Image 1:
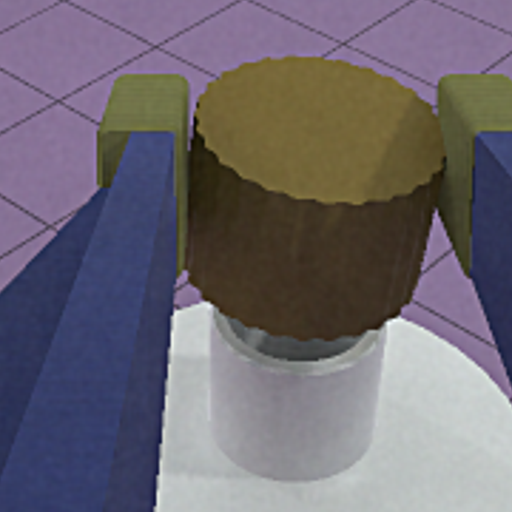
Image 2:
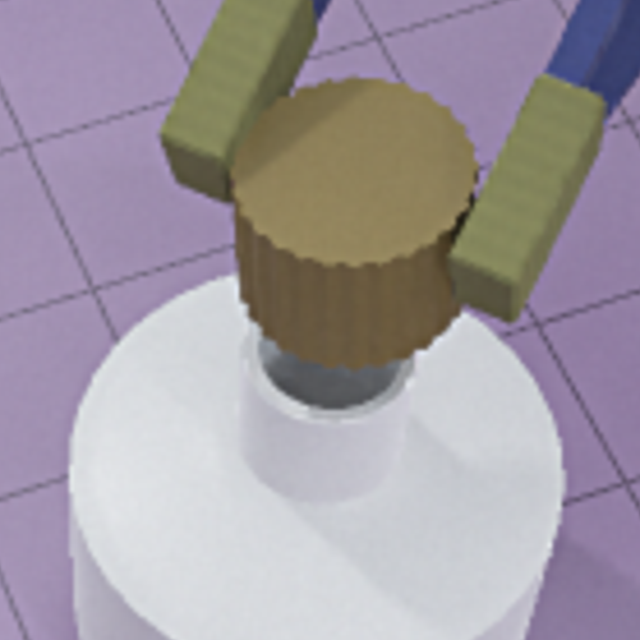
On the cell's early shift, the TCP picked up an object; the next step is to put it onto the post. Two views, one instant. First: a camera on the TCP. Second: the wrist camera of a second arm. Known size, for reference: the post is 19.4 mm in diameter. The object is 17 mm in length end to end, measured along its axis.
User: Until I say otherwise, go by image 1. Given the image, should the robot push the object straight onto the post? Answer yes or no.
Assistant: No. Tilt the object's top 5° left, pivoting on its bottom. Move the object 3.1 mm to the far side. Then guide it straight on.
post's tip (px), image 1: [298, 310]
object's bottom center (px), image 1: [298, 258]
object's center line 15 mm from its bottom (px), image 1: [319, 141]
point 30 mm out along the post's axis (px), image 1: [311, 81]
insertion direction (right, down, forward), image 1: [-0.02, 0.81, 0.58]
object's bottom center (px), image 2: [354, 275]
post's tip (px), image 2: [330, 349]
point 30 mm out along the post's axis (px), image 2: [352, 174]
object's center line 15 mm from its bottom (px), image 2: [353, 182]
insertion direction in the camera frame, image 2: [0.01, 0.45, 0.89]
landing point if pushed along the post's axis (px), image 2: [346, 330]
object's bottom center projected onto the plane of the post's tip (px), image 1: [294, 329]
